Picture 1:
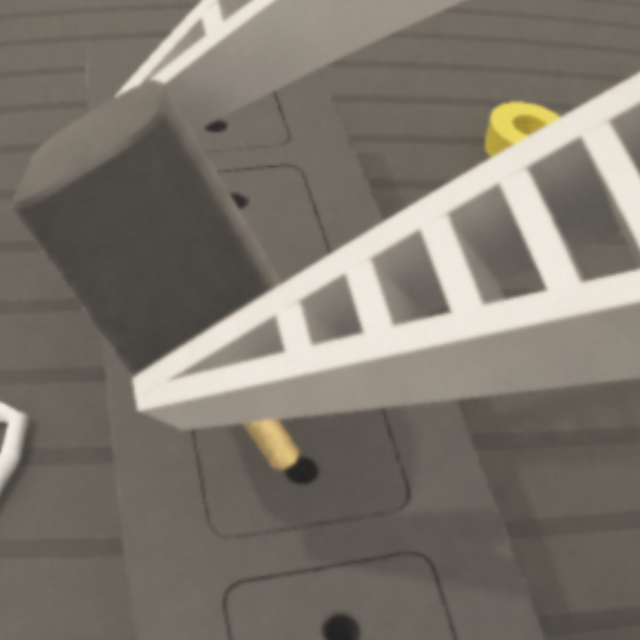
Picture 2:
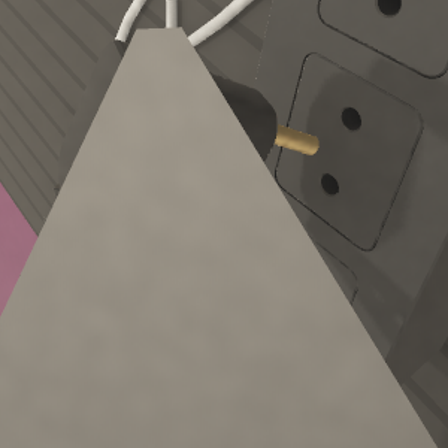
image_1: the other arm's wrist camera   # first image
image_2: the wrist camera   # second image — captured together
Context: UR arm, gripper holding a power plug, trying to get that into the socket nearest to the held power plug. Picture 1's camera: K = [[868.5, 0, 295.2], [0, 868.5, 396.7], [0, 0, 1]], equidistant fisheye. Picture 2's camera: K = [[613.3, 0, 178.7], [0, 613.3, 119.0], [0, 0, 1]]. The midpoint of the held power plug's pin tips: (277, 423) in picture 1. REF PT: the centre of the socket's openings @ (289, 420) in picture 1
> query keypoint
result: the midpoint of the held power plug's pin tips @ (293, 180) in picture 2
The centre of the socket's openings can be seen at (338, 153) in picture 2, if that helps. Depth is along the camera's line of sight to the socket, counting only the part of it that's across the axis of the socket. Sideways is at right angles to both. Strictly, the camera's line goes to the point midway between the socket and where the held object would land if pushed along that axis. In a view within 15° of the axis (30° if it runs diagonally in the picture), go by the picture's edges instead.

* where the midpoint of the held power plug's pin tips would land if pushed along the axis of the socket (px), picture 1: (275, 457)
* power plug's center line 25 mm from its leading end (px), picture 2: (201, 153)
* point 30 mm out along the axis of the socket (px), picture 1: (298, 293)
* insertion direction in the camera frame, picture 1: [-0.05, 0.60, 0.80]
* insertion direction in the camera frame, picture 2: [0.77, -0.28, 0.57]
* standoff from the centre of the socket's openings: 9.3 mm
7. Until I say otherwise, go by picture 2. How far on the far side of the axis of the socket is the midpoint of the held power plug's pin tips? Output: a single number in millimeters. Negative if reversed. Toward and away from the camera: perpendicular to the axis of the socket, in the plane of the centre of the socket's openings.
+7.6
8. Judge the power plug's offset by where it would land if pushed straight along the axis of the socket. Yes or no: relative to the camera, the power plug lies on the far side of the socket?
Yes
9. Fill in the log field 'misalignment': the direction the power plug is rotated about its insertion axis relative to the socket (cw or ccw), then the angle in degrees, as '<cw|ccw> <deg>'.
ccw 2
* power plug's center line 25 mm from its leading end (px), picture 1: (192, 294)
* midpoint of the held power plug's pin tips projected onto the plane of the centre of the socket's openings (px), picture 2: (319, 167)
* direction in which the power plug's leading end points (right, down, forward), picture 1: [0.45, 0.72, 0.53]
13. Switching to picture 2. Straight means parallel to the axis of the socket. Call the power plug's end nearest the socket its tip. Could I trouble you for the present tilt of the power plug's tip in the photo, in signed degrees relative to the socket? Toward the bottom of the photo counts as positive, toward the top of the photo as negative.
+34°
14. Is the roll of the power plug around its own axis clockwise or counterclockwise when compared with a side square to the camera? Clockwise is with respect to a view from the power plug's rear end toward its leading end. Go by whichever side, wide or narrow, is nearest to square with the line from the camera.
clockwise
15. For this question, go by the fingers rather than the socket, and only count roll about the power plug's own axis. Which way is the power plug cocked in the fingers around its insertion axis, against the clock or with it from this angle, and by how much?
Against the clock, 11°
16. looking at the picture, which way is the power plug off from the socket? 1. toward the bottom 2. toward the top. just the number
1
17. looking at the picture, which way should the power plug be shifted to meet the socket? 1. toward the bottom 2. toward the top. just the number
2
